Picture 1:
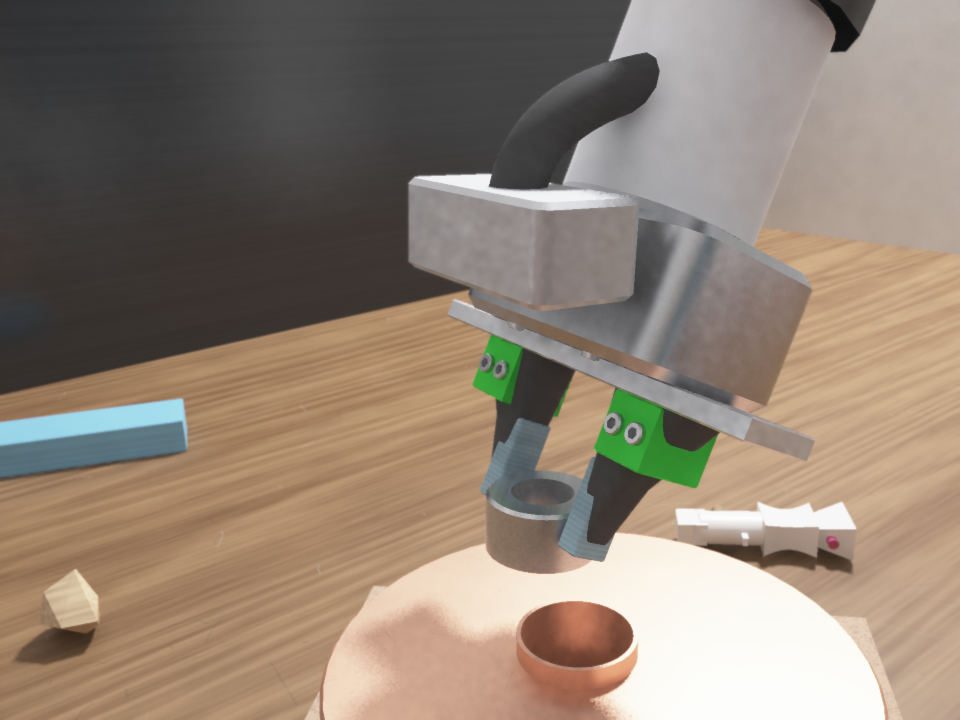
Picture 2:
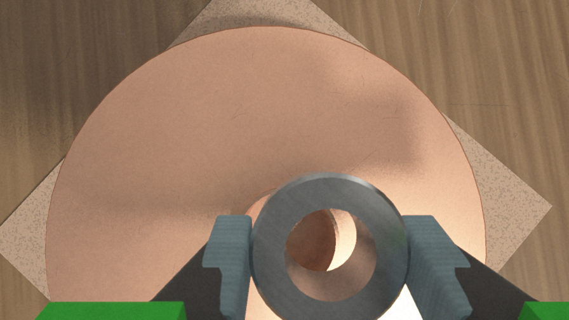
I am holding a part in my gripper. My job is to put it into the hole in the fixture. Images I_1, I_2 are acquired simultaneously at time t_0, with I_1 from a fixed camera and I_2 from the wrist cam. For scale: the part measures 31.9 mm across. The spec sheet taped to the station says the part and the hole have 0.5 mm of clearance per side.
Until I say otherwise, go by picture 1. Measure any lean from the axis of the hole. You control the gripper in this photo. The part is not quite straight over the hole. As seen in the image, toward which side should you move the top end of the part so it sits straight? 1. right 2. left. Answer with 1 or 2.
2

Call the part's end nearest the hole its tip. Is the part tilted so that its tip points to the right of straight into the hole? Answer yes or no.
no

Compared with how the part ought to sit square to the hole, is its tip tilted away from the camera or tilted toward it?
Toward it

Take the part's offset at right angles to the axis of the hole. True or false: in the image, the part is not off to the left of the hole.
False

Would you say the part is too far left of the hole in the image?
Yes

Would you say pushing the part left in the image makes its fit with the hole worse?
Yes

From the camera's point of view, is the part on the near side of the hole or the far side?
The far side.

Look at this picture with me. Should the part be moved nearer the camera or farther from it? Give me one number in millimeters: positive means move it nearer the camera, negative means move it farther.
+2.9 mm
